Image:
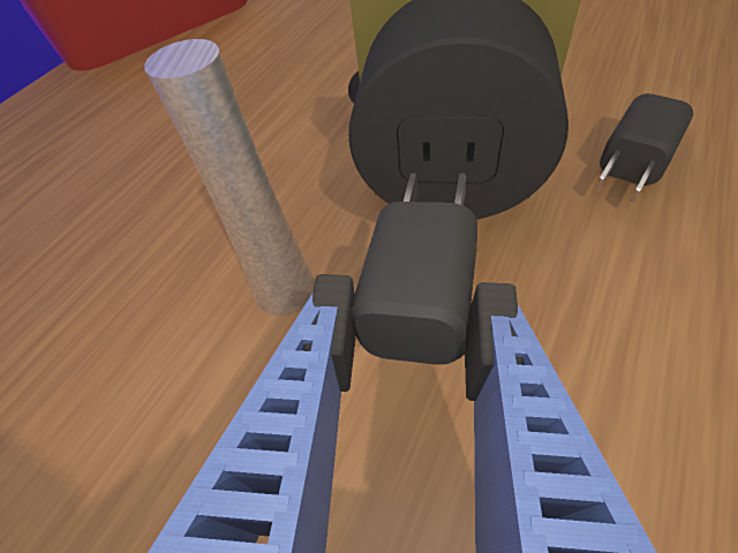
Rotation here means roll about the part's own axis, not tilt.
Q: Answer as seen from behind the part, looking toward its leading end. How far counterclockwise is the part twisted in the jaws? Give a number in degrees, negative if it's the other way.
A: 8
